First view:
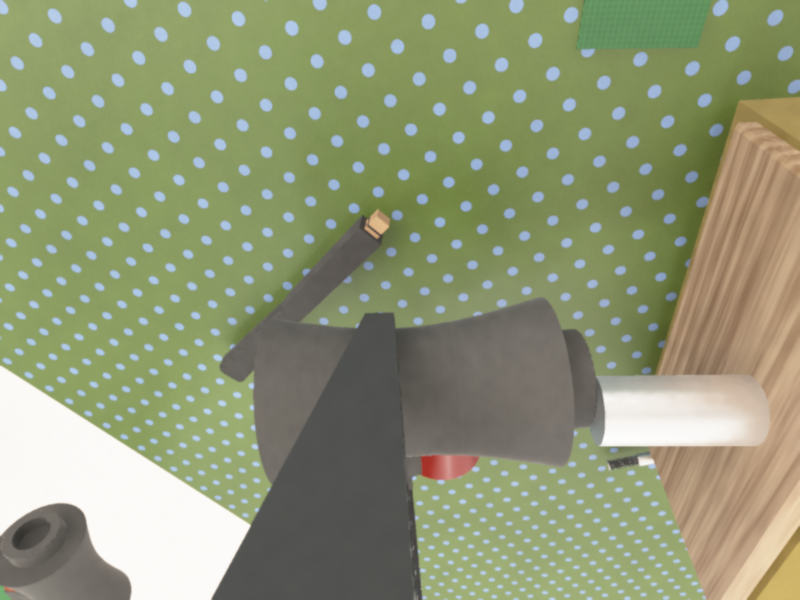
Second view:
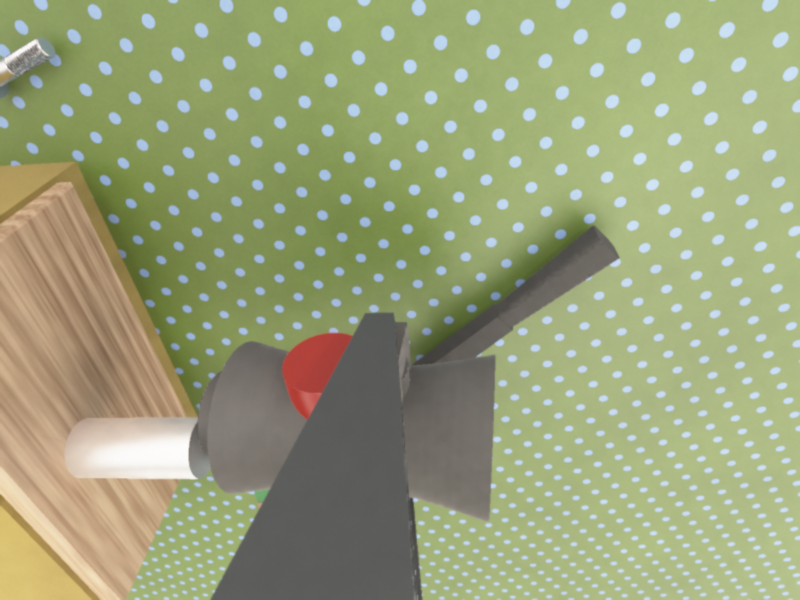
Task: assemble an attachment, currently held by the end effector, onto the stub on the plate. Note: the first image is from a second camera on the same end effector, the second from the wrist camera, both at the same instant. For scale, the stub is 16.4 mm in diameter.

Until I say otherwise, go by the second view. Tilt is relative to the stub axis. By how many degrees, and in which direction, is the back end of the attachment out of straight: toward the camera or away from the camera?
3°, toward the camera
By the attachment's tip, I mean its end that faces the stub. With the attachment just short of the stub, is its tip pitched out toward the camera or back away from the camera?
Back away from the camera
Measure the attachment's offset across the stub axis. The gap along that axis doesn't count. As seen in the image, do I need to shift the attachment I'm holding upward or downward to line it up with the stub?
downward
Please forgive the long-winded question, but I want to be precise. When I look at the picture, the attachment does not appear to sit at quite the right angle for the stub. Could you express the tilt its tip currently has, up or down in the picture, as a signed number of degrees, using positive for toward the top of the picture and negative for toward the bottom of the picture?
+5°
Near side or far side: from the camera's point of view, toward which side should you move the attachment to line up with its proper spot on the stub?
Near side
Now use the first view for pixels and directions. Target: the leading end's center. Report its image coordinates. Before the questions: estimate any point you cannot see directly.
(579, 377)
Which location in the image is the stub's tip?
(595, 410)
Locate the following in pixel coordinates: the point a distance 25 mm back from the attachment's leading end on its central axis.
(482, 385)
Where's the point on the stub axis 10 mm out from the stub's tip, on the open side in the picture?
(552, 410)
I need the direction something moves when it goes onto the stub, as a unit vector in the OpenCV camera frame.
[0.99, -0.03, -0.10]
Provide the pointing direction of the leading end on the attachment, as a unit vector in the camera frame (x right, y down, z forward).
[1.00, -0.08, -0.02]
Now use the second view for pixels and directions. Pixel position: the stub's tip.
(202, 447)
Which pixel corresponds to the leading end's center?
(220, 413)
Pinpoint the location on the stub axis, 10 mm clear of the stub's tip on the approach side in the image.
(237, 447)
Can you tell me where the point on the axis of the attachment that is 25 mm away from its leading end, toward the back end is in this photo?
(302, 420)
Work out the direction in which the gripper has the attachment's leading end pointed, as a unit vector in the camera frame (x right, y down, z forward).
[-0.98, -0.04, 0.17]
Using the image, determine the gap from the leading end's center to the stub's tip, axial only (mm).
1.4
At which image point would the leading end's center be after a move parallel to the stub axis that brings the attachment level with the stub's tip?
(216, 413)
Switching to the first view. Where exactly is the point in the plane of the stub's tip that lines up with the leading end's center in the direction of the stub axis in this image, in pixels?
(584, 377)
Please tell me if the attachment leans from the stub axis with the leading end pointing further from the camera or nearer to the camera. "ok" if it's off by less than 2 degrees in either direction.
Further
